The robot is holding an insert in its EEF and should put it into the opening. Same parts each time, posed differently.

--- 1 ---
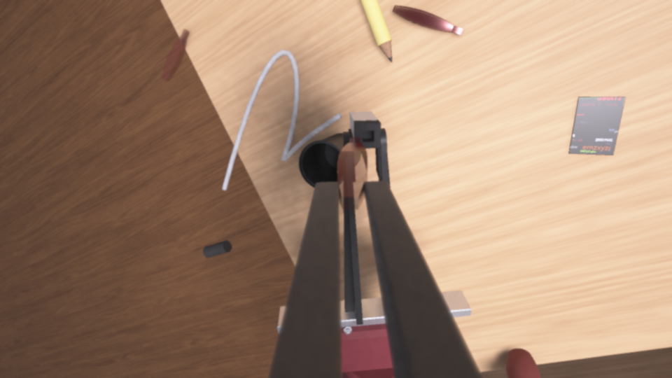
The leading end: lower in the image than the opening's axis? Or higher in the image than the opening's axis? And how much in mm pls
2.4 mm lower
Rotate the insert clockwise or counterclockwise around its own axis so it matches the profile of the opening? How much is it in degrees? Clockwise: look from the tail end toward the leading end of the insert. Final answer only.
0°
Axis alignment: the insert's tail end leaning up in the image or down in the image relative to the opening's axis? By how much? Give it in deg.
4° down
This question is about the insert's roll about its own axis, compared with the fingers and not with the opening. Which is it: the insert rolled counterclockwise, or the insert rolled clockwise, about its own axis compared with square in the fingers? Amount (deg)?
0°
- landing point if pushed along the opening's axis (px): [355, 141]
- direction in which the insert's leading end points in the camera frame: [0.07, -0.42, 0.90]

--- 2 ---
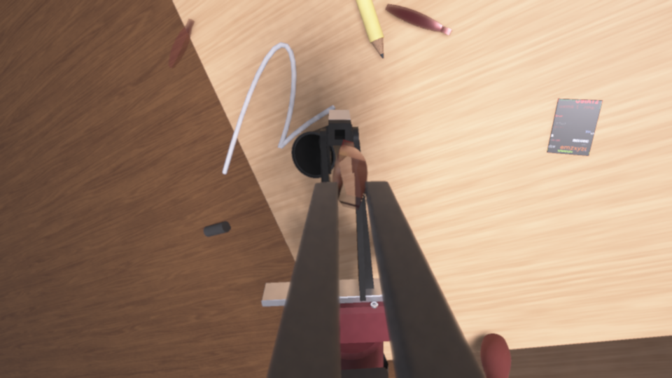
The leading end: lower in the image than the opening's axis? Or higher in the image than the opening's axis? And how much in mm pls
0.0 mm
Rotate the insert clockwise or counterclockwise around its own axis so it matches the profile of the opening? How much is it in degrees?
15° counterclockwise
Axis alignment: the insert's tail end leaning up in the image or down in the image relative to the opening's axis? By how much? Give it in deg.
0°
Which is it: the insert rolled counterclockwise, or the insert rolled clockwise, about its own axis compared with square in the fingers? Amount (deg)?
17° clockwise
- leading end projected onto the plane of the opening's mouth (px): [345, 134]
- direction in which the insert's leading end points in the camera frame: [0.00, -0.39, 0.92]

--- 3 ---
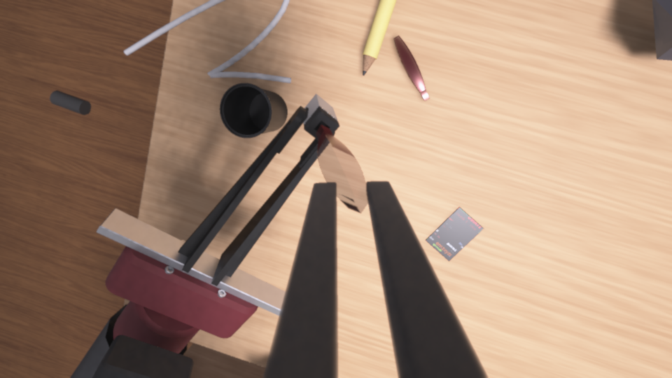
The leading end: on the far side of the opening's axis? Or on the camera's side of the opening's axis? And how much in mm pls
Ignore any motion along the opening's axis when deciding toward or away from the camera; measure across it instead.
0.1 mm to the far side
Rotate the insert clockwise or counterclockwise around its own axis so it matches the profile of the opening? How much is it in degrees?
10° clockwise
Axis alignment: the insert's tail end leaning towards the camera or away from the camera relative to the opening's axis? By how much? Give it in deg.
5° away
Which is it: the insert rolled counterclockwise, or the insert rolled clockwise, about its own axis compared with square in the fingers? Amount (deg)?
33° clockwise
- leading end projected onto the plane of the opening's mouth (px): [322, 128]
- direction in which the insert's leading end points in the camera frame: [-0.21, -0.50, 0.84]

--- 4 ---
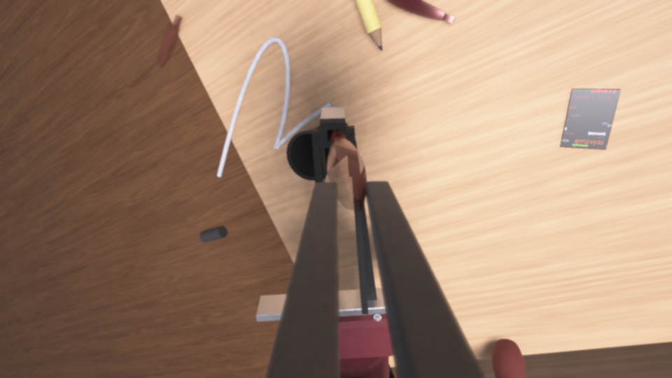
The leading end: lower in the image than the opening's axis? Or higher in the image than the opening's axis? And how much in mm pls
0.0 mm
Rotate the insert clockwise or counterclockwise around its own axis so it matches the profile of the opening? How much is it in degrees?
21° counterclockwise
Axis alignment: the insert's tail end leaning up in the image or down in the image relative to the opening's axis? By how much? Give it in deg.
5° down
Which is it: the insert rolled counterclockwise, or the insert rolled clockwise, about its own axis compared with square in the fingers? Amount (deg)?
22° clockwise
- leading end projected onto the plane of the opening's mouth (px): [337, 135]
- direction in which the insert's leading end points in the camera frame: [-0.08, -0.47, 0.88]

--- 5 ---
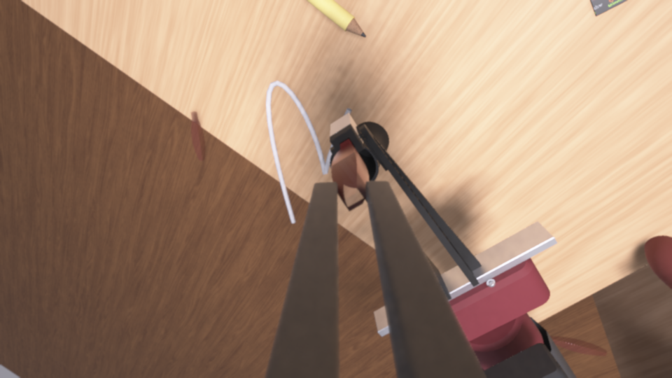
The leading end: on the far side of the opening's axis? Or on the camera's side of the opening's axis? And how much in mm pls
0.0 mm
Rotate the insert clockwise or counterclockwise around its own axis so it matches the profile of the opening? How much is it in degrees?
0°
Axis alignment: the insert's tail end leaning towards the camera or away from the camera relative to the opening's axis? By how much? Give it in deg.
0°
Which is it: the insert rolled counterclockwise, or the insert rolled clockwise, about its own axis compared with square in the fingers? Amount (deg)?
31° counterclockwise
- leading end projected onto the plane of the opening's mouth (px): [347, 145]
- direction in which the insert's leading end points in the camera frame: [0.00, -0.39, 0.92]

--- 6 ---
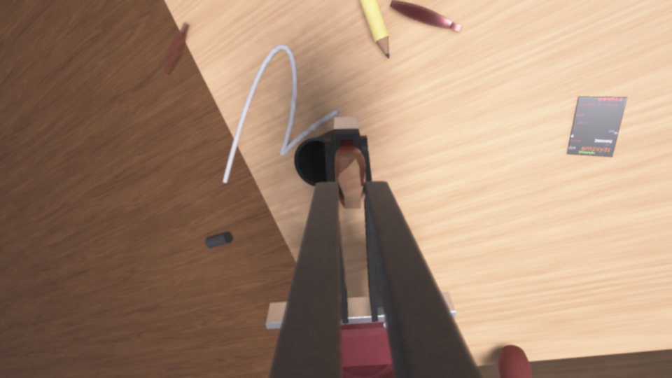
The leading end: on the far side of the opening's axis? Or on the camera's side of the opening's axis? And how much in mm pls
0.0 mm
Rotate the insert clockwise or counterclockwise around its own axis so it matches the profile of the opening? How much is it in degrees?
0°
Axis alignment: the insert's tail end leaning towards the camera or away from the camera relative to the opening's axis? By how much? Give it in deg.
0°
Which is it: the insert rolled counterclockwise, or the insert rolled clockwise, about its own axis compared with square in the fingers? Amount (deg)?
0°
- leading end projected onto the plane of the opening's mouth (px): [347, 145]
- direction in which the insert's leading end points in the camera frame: [0.00, -0.39, 0.92]

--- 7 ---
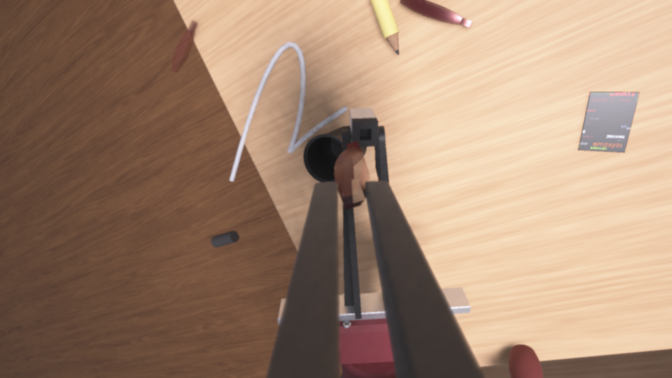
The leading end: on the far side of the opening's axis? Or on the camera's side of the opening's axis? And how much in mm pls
4.2 mm to the far side
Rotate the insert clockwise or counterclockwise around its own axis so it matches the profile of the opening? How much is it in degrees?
18° clockwise
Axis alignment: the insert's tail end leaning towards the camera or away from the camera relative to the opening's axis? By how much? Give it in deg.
1° towards
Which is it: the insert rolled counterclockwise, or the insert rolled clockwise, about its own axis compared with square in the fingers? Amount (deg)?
18° counterclockwise
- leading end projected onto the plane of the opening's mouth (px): [353, 146]
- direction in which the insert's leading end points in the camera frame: [0.06, -0.38, 0.92]

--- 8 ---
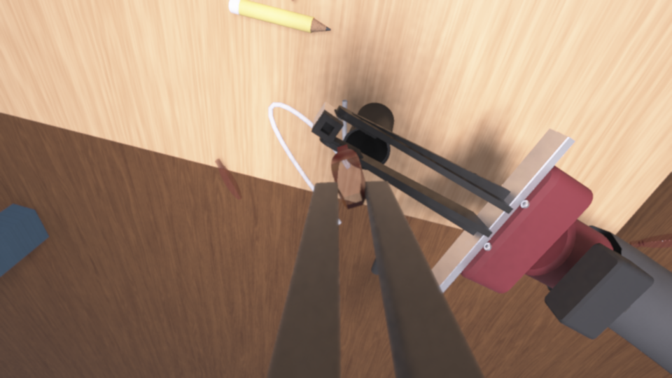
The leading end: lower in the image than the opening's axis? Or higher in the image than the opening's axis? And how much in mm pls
6.2 mm lower
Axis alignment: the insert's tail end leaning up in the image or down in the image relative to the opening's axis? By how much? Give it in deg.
2° up
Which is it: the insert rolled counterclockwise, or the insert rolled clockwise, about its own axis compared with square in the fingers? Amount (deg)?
16° counterclockwise
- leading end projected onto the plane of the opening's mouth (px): [342, 141]
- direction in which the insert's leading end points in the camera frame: [-0.03, -0.35, 0.94]
